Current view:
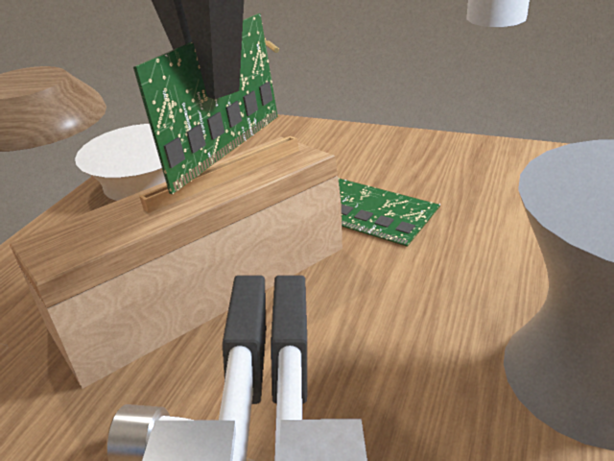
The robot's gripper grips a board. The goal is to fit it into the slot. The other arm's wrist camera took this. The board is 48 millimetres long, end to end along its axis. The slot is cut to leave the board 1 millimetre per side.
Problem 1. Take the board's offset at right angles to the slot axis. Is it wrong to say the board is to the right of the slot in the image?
No

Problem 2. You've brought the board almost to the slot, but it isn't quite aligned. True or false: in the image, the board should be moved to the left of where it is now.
True

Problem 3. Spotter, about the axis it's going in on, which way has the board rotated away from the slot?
Counterclockwise

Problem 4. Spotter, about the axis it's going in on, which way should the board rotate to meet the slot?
Clockwise

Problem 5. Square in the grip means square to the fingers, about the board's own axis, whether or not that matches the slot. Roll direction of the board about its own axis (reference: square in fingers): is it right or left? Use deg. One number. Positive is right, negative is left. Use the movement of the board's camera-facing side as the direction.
+26

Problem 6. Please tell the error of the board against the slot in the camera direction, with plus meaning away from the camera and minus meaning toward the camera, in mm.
-38 mm
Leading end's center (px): x=230, y=151
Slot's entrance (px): x=223, y=165
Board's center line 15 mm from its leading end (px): x=223, y=117
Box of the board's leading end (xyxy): [172, 118, 276, 192]
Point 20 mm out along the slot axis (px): x=214, y=127
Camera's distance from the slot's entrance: 29.8 cm
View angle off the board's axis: 70°
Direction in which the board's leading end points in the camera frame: [0.14, 0.86, 0.49]
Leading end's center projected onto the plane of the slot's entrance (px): x=239, y=193
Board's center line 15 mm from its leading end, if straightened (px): x=223, y=117
